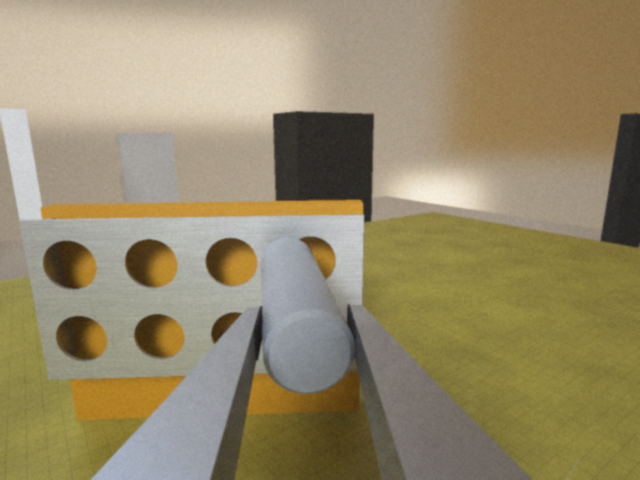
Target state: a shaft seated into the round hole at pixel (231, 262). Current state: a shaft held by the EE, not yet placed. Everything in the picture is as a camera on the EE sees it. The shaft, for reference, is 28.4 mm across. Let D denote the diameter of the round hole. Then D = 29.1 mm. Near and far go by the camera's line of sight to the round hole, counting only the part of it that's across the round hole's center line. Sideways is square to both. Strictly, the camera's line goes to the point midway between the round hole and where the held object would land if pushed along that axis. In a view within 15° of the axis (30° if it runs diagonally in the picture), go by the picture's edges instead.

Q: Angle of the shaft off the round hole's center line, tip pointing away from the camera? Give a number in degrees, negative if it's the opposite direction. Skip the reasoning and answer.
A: 2.7
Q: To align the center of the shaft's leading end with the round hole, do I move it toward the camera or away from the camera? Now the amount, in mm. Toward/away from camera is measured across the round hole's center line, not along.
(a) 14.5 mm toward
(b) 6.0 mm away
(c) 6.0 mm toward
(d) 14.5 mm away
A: d
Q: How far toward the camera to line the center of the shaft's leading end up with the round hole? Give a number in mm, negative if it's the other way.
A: -14.5
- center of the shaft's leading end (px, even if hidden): [287, 262]
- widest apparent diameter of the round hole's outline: 52 px
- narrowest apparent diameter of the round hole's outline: 49 px
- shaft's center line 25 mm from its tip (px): [291, 277]
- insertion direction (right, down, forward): [-0.04, -0.24, 0.97]
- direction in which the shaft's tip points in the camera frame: [-0.15, -0.23, 0.96]
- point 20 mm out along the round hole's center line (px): [225, 274]
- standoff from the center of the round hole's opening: 13.3 mm
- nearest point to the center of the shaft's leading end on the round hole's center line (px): [227, 270]
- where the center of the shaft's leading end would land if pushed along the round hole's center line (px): [288, 255]
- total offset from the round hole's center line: 32.2 mm
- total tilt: 6.0 deg
